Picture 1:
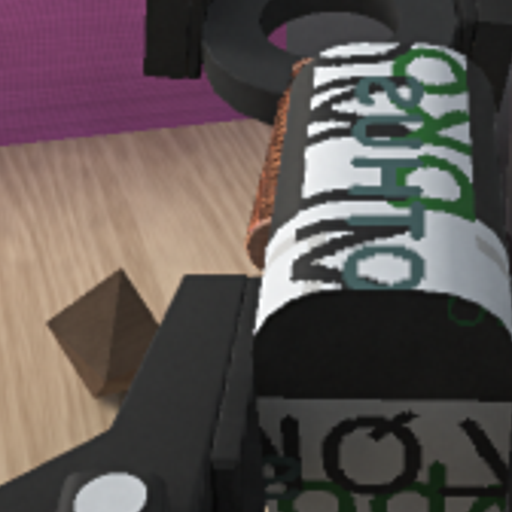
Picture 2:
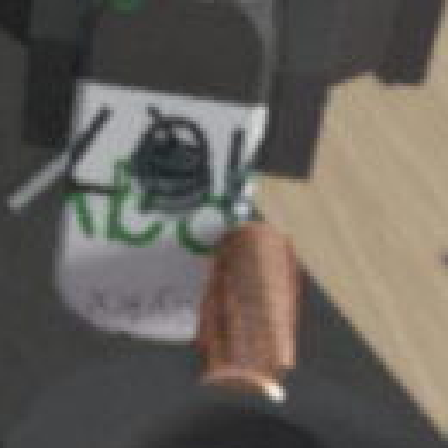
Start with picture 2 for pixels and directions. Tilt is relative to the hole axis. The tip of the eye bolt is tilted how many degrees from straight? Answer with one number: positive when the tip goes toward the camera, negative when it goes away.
+2°

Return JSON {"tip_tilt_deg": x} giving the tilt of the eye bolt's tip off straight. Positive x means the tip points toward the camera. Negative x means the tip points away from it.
{"tip_tilt_deg": 2}

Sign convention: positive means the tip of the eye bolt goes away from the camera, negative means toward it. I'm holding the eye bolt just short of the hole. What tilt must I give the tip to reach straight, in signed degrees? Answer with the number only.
2

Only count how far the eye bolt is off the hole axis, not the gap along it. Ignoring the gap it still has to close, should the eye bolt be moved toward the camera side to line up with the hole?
Yes

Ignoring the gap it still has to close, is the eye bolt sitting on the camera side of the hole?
No

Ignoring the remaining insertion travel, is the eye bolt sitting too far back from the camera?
Yes.

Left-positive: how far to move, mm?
10.3 mm

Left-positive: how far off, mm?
-10.3 mm

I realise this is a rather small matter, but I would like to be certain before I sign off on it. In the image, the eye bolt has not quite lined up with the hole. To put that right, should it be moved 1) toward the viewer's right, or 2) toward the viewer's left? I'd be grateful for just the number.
2

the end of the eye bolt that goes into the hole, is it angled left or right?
right

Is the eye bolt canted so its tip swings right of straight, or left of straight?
Right
